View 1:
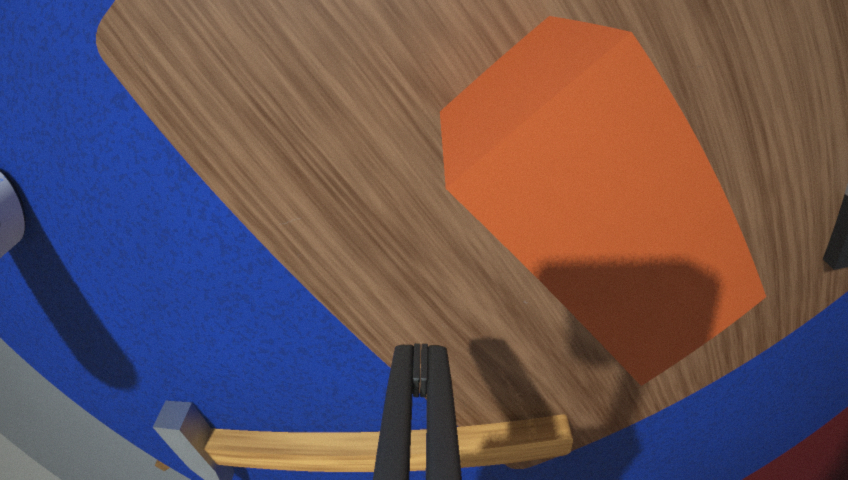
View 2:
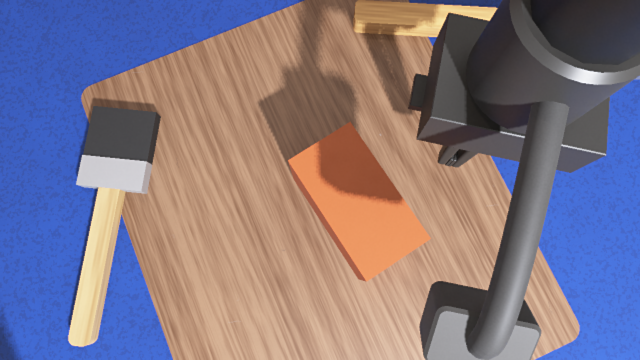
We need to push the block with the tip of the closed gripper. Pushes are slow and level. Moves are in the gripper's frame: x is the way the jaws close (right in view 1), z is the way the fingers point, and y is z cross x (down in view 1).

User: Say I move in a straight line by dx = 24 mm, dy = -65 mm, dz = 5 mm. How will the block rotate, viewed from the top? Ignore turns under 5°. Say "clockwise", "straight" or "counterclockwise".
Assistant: clockwise

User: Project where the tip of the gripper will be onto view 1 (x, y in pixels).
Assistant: [524, 161]

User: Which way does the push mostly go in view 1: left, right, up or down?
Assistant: up

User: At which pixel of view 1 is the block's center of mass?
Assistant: [606, 197]

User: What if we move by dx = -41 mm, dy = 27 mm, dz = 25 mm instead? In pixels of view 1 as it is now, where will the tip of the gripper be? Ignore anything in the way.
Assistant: [320, 343]

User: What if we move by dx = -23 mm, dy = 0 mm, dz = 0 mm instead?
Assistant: [348, 349]

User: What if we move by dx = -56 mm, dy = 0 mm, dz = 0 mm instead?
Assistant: [254, 342]

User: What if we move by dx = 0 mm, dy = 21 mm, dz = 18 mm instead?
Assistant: [420, 351]

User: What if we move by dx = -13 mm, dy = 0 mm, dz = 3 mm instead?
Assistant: [381, 344]

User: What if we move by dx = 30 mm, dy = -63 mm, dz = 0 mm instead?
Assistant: [552, 180]
